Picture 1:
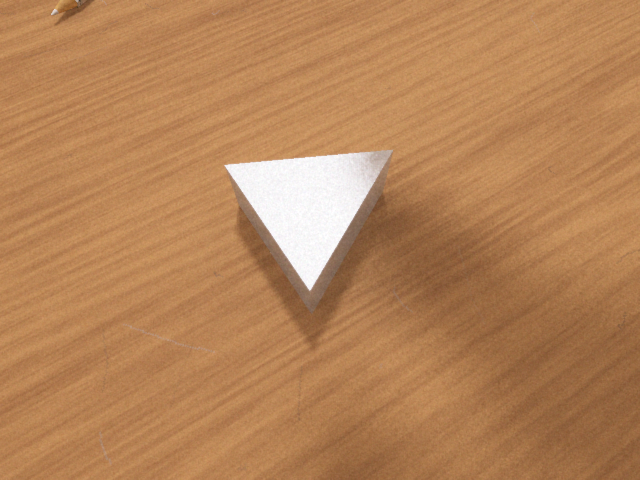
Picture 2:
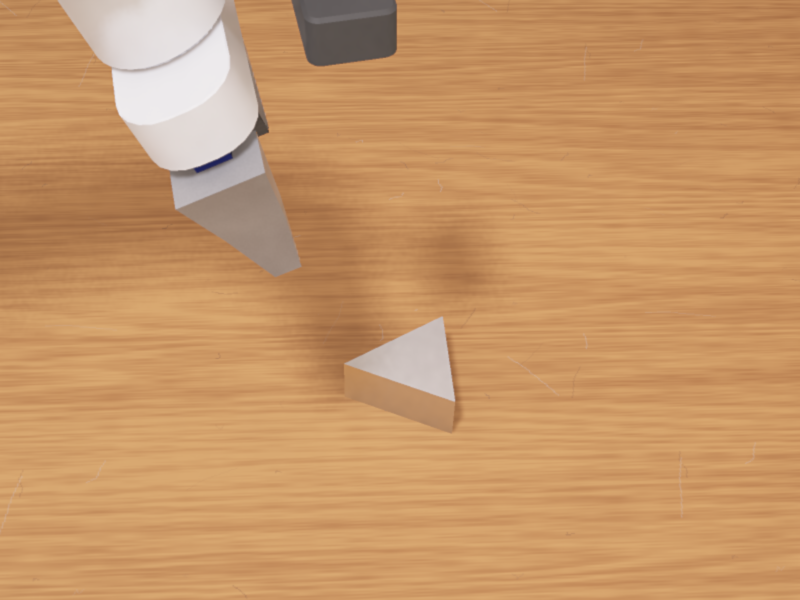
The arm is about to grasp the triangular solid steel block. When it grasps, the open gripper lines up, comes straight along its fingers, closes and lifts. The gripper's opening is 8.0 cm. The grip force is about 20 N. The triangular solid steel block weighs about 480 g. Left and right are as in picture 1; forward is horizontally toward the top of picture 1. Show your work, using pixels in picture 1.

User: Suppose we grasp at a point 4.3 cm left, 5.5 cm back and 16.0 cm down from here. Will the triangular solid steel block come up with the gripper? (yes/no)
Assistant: Open fingertips: [255, 106] and [393, 242]
Their height above the table: 3.9 cm
Way in: clear.
Between the pads: nothing. They close 0.5 cm short of it.
Answer: no
